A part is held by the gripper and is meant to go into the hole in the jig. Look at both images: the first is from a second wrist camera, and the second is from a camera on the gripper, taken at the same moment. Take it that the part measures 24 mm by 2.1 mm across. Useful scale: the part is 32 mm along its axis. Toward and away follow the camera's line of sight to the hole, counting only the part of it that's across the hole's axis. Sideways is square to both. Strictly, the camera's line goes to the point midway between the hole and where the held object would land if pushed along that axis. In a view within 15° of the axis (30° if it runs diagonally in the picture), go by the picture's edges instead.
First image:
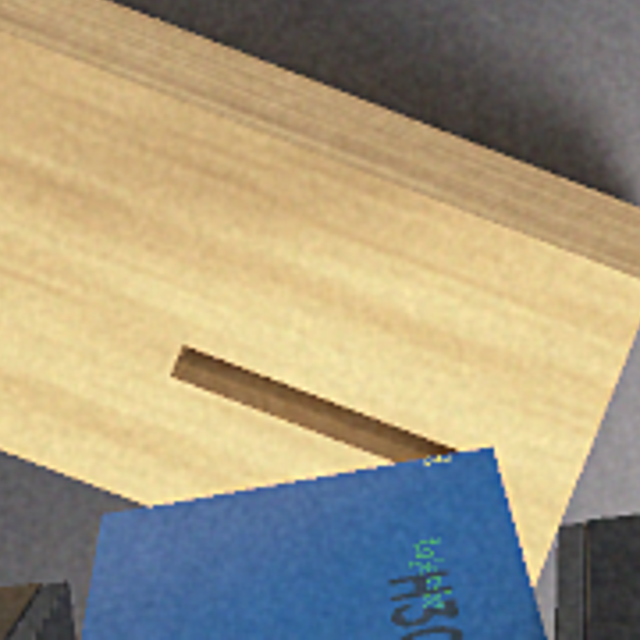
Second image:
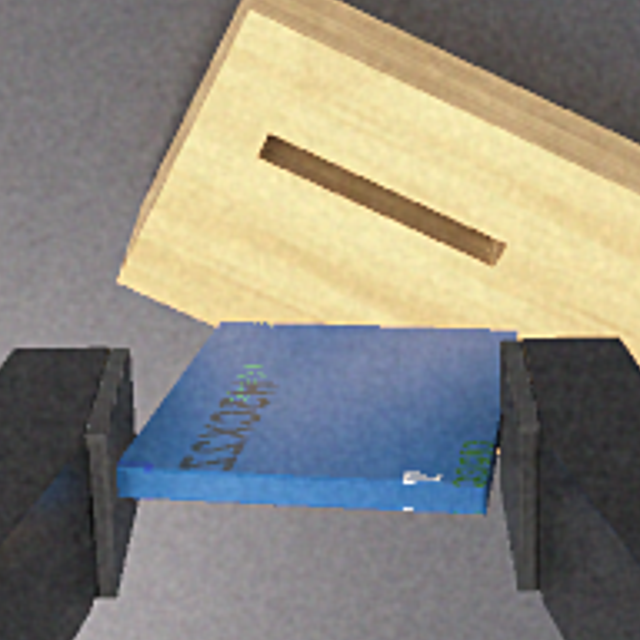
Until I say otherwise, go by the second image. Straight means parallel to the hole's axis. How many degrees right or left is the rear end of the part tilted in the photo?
9° left.
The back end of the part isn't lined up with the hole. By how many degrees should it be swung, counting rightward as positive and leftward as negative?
+9°
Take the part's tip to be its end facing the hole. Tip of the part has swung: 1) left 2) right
2
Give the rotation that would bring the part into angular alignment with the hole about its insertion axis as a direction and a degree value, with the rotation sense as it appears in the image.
clockwise 28 deg
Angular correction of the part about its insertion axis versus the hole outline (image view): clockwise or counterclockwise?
clockwise
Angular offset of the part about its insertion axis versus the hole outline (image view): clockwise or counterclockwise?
counterclockwise
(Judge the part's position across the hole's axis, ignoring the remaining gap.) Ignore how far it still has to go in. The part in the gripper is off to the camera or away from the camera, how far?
Away from the camera, 3.6 mm.
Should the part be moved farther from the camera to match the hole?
No
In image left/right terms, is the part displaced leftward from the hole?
Yes
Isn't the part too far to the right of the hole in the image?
No
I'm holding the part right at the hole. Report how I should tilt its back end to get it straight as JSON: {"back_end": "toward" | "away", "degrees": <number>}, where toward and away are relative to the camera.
{"back_end": "away", "degrees": 5}
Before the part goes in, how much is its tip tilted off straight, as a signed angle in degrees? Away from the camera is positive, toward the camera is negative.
+5°
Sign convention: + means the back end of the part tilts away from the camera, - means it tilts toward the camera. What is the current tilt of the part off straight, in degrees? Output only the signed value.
-5
